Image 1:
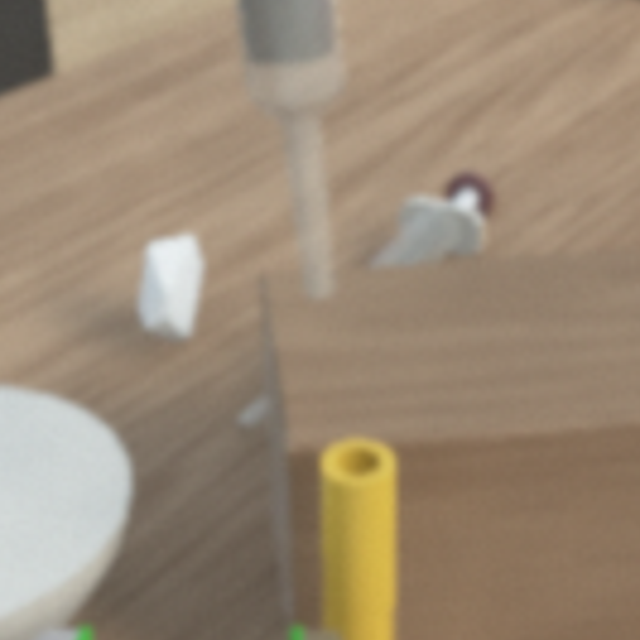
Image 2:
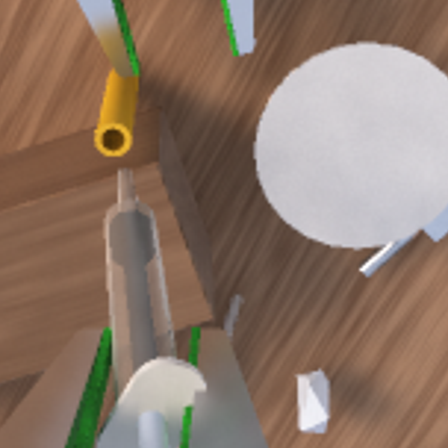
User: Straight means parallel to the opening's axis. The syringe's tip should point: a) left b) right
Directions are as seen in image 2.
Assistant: b
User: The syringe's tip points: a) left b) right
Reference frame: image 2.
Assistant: a
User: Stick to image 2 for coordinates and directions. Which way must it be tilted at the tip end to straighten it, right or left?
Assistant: right
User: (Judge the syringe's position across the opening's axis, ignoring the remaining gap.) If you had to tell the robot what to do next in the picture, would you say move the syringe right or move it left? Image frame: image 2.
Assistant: I'd say move it left.
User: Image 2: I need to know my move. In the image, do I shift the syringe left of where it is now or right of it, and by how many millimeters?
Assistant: Left of it, 3.6 mm
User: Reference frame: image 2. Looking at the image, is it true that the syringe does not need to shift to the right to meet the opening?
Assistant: Yes
